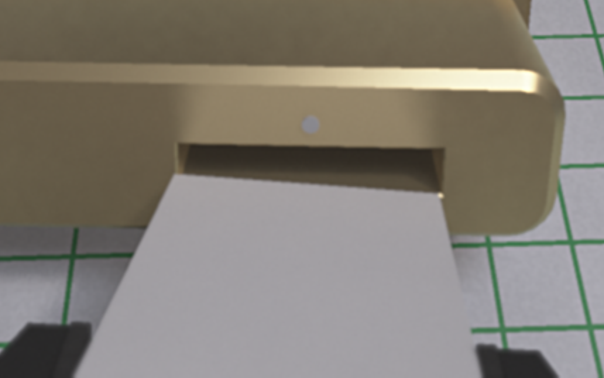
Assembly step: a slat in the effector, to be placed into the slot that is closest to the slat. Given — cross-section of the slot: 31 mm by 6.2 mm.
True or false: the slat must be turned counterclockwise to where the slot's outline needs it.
True
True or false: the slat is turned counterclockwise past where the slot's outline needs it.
False
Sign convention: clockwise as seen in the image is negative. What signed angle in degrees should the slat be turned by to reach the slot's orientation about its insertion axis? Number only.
2
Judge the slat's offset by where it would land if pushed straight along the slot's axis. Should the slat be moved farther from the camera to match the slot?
No
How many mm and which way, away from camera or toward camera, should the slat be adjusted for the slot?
2.1 mm toward the camera.
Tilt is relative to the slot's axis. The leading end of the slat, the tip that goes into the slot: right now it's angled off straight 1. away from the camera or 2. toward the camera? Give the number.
1
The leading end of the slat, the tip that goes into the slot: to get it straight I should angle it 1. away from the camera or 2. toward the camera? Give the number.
2
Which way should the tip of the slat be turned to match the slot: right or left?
Left
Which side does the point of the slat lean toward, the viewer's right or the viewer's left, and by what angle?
The viewer's right, 2°
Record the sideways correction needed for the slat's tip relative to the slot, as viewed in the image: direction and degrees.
Left, 2°
